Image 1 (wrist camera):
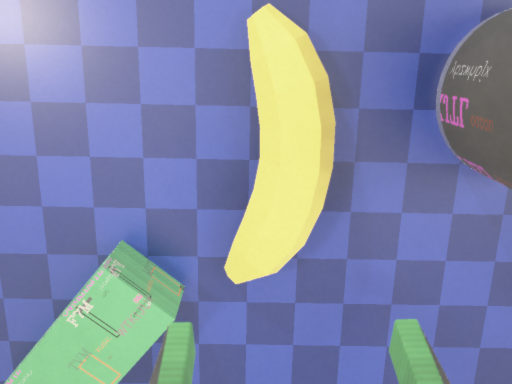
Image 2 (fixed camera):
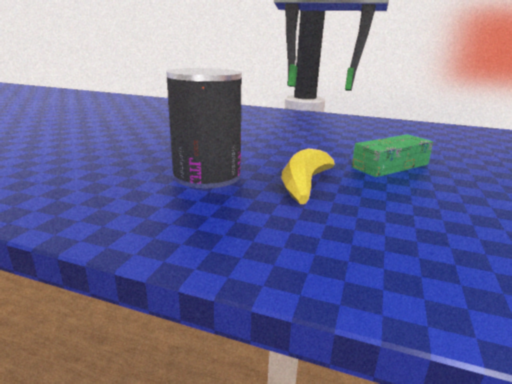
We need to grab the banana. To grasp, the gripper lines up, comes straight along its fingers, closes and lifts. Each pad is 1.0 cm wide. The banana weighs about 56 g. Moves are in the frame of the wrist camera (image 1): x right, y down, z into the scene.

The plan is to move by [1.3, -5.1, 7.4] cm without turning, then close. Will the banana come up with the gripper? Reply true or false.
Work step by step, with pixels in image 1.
Open fingertips: [247, 165] and [372, 164]
Their height above the table: 1.0 cm
Way in: clear.
The fingers overlap it by 1.9 cm from their tips.
Width at the pads: 3.2 cm
Once gripped, the pads press on it head-on.
Weight: about 56 g
Center of mass: [284, 161]
The pads can hold that.
Answer: true

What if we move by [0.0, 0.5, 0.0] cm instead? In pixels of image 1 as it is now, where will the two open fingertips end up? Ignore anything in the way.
[194, 356] and [391, 354]

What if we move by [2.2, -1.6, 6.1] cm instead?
[268, 251] and [401, 250]

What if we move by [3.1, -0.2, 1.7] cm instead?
[302, 314] and [476, 311]

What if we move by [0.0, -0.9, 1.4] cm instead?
[200, 292] and [377, 289]

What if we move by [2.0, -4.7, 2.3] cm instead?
[265, 169] and [432, 167]

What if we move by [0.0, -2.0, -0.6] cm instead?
[191, 267] and [397, 264]

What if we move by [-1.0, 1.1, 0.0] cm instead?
[159, 379] and [355, 376]

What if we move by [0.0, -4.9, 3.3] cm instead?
[206, 167] and [363, 165]
